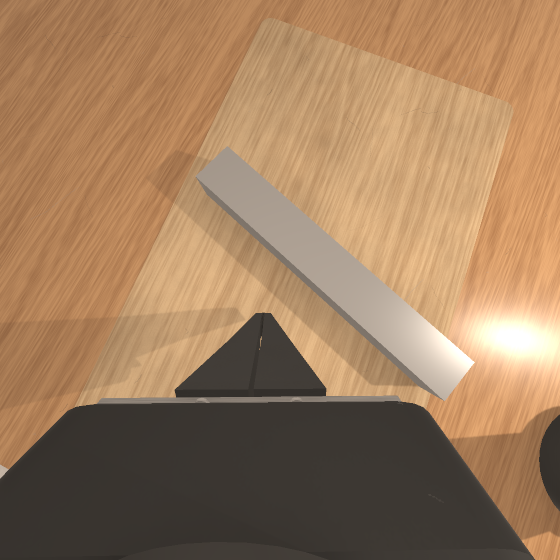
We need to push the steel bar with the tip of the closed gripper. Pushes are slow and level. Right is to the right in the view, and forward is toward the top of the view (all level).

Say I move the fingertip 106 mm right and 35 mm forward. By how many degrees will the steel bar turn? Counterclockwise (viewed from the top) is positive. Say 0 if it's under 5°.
26
